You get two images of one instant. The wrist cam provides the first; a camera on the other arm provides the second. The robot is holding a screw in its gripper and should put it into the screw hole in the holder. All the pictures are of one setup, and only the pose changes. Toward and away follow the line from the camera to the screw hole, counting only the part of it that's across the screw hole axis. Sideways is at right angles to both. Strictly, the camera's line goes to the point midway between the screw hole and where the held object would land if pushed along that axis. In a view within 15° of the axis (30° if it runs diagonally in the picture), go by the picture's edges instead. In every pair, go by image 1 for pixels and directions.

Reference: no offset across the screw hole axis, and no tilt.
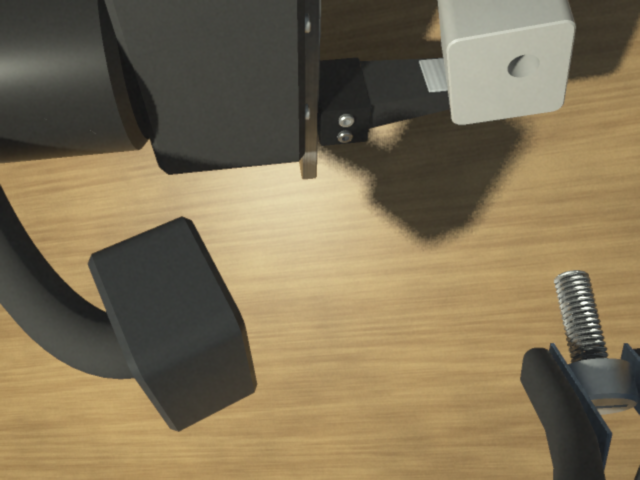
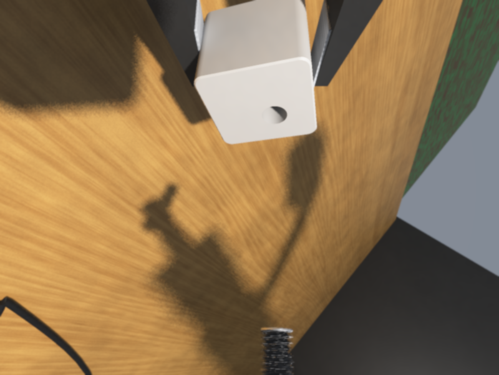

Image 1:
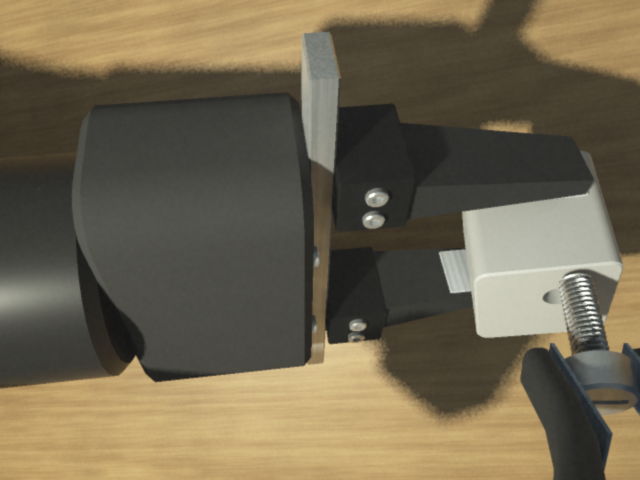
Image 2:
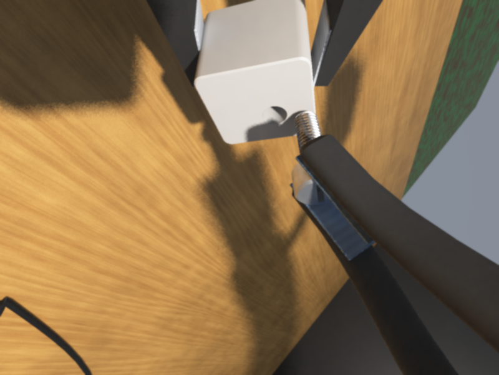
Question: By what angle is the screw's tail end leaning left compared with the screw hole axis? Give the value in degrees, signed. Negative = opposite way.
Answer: 1
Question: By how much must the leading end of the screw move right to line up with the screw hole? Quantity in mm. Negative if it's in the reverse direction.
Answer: -4.0
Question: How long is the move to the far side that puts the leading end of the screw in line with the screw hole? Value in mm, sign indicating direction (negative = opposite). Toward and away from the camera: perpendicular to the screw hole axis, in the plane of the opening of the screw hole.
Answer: 9.9
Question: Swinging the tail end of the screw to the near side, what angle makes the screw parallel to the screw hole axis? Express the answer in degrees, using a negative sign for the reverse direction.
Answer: -6
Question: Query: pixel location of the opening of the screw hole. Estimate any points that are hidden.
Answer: (560, 296)
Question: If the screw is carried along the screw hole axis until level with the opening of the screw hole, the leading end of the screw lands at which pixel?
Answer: (573, 274)
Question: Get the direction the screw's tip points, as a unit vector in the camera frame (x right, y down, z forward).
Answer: [0.08, -0.78, 0.62]

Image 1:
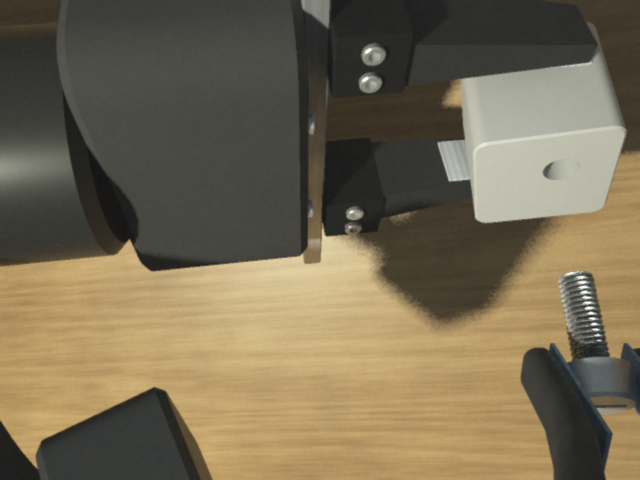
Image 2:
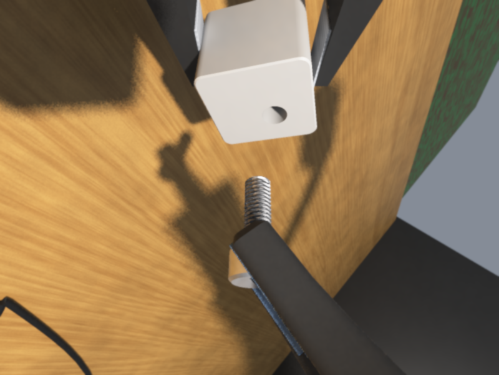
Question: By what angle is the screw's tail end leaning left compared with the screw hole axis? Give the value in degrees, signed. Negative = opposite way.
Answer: 1
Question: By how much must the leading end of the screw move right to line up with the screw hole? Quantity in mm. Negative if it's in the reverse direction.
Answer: 2.2
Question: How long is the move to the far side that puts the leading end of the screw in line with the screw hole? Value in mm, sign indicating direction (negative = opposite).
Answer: -4.9
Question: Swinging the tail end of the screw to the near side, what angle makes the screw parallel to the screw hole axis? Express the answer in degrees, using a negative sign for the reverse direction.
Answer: -2
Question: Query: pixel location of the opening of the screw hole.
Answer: (561, 169)
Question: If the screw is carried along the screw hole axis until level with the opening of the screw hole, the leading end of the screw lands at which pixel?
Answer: (554, 182)
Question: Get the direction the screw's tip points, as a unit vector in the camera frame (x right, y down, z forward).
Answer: [0.04, -0.85, 0.52]

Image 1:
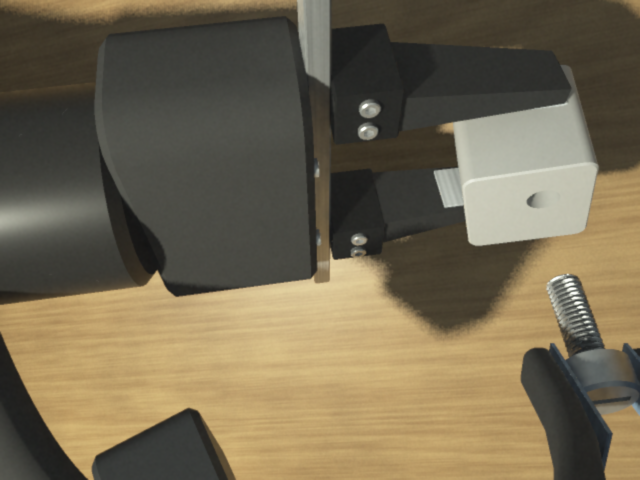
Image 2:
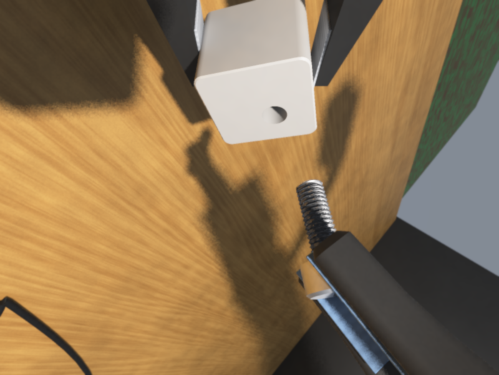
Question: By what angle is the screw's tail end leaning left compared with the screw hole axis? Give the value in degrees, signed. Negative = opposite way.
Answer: -6
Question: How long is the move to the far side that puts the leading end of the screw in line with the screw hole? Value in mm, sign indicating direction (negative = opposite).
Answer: 10.1
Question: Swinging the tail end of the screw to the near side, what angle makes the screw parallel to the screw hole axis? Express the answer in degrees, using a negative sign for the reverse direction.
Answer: -9
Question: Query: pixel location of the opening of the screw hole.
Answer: (543, 199)
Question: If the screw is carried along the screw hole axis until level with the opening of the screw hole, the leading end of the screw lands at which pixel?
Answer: (540, 179)
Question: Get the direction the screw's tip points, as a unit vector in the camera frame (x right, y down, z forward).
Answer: [-0.03, -0.76, 0.65]
